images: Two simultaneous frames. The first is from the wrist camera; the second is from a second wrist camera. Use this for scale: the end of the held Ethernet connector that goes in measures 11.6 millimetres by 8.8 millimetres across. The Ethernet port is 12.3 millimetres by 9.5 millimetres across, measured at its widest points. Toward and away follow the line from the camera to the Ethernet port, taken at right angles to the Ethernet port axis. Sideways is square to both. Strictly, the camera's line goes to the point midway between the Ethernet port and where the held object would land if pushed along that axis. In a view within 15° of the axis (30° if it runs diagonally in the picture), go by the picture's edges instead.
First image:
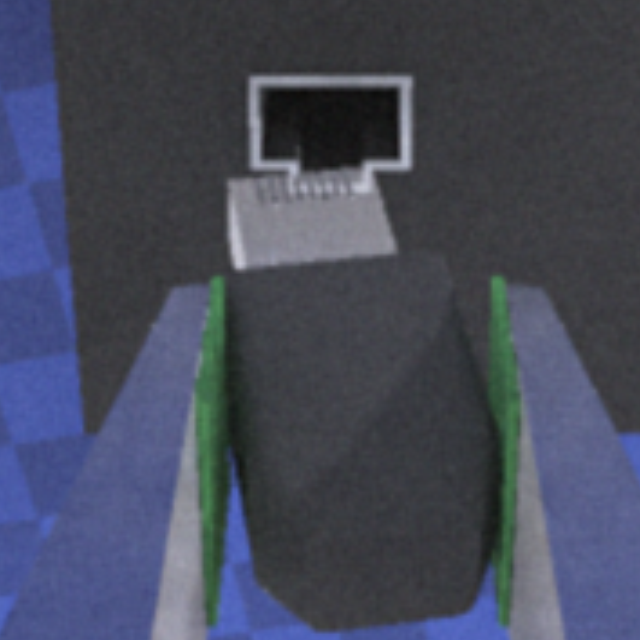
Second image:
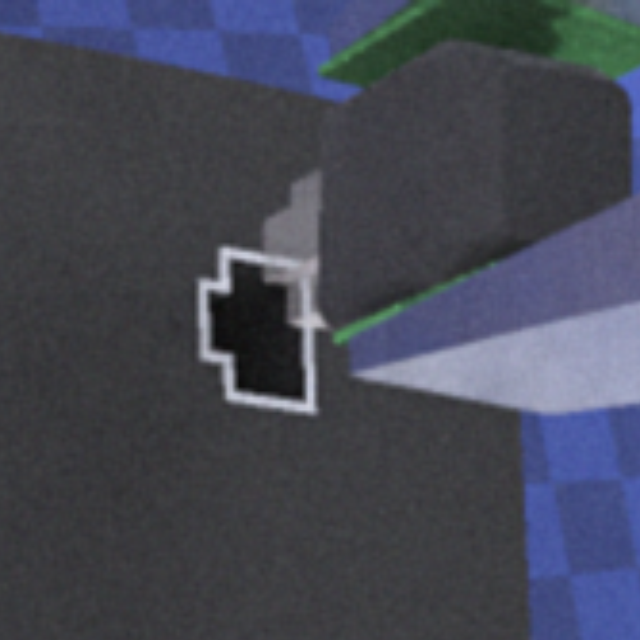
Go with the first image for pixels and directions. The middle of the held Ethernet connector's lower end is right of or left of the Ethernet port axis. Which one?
left
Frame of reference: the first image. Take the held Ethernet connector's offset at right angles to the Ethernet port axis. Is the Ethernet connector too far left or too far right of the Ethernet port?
left
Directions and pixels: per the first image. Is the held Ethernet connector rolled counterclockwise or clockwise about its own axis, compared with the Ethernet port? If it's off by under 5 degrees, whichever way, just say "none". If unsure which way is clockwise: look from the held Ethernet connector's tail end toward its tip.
none
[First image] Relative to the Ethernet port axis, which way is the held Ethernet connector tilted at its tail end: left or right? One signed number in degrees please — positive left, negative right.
-10
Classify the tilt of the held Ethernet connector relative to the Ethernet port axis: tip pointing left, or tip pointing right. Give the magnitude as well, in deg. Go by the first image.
left, 10 degrees
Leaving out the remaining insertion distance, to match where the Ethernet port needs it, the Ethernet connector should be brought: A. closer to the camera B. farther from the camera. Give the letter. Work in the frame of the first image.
A
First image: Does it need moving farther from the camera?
No.
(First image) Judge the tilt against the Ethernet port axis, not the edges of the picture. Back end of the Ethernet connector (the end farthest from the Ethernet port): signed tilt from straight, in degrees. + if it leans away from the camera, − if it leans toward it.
10°
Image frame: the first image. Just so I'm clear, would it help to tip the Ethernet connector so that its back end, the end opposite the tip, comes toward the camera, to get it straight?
Yes
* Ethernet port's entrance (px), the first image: [330, 123]
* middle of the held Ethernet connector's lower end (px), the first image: [300, 204]
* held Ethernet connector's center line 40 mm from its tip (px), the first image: [391, 569]
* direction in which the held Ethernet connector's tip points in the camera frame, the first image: [-0.17, -0.69, 0.70]
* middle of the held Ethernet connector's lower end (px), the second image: [326, 258]
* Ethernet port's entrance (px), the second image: [267, 330]
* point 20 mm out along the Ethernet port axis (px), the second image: [399, 260]
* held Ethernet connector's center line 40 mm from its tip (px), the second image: [561, 162]
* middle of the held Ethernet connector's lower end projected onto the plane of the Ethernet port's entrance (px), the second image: [249, 301]
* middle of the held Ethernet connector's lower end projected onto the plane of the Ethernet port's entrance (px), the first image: [303, 140]
